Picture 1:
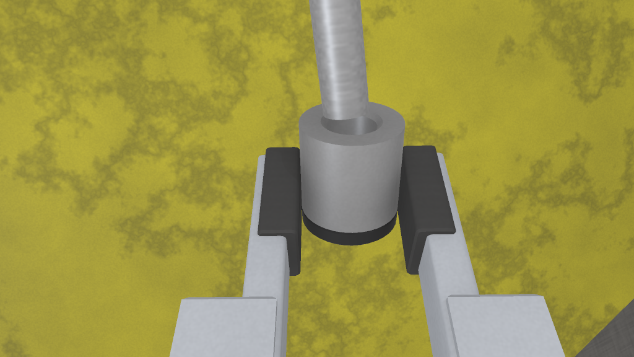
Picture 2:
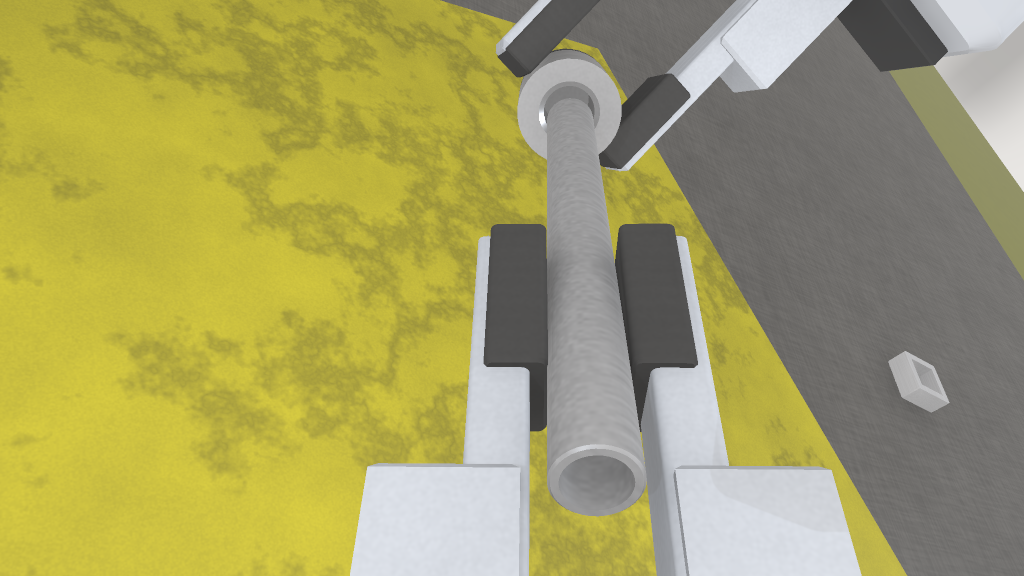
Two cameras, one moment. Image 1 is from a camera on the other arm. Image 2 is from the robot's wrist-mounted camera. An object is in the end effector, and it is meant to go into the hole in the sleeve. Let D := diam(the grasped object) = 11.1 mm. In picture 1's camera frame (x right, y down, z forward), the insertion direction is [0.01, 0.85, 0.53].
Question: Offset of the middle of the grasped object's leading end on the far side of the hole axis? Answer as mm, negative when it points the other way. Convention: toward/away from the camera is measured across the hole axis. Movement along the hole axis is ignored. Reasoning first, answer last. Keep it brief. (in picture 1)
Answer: Tip at [346, 112], hole at [351, 120]
Gap along the axis ≈ 1.8 mm
Pushed straight in, it lands at [346, 119]
Its miss has a component of 1.7 px away from the camera
Scale that way ≈ 1.78 px/mm
Offset = 1.7 / 1.78 = 1.0 mm
So: 1.0

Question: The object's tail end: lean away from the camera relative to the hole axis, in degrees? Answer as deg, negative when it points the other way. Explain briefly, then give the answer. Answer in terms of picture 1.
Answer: Tip at [346, 112]
20 mm back along its center line: [337, 25]
If it were straight, that would be at [347, 27]
The difference has a component of 2.9 px away from the camera
At about 1.2 px/mm, that's 2.9 / 1.2 = 2.4 mm
Its tail end leans asin(2.4 / 20) = 7° that way, so its tip points towards the camera
So: 7

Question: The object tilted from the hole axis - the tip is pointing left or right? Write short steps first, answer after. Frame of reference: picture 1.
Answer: Tip at [346, 112]
20 mm back along its center line: [337, 25]
If it were straight, that would be at [347, 27]
The difference has a component of 10.9 px left
At about 4.57 px/mm, that's 10.9 / 4.57 = 2.4 mm
Its tail end leans asin(2.4 / 20) = 7° that way, so its tip points right
So: Right
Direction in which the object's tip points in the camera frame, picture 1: [0.13, 0.90, 0.41]
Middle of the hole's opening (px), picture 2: [569, 112]
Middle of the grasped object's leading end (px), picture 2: [570, 120]
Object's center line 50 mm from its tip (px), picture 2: [576, 211]
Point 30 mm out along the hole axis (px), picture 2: [575, 136]
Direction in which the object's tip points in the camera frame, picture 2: [0.04, -0.52, 0.85]
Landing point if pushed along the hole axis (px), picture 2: [569, 119]

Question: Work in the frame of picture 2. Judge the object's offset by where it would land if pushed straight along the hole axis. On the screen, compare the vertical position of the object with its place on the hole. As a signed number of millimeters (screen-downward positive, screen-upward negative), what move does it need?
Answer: -1.6 mm

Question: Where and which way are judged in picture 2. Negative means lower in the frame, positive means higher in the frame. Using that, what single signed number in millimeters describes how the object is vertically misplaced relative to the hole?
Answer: -1.6 mm

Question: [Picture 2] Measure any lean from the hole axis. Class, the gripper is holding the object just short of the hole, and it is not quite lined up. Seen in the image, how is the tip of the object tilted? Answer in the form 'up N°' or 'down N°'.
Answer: up 10°
